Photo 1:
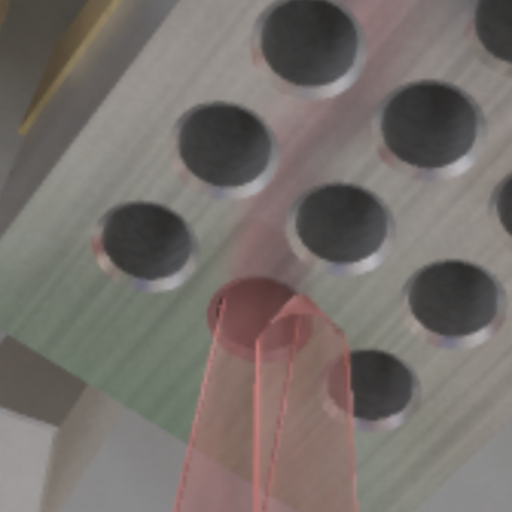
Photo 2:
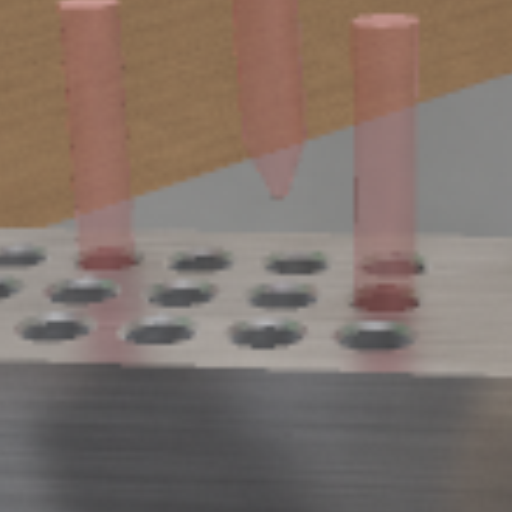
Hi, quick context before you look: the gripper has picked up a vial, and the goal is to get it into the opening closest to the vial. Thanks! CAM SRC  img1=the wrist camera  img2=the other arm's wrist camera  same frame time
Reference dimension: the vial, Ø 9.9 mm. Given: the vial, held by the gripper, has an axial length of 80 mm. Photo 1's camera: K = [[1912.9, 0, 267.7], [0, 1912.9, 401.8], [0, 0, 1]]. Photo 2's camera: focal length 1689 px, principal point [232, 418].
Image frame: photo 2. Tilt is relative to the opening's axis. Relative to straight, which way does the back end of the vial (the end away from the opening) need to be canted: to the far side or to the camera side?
Camera side
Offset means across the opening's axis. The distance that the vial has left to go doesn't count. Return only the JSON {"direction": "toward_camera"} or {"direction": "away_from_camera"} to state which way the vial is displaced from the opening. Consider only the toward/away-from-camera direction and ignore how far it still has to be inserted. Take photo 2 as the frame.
{"direction": "toward_camera"}
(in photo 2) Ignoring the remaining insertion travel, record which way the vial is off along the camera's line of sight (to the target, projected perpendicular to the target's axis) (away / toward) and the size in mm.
Toward, 3.3 mm
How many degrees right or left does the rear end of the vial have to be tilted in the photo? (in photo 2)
3° right.
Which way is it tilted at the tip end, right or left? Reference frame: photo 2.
right
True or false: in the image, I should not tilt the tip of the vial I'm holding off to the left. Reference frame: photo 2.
False
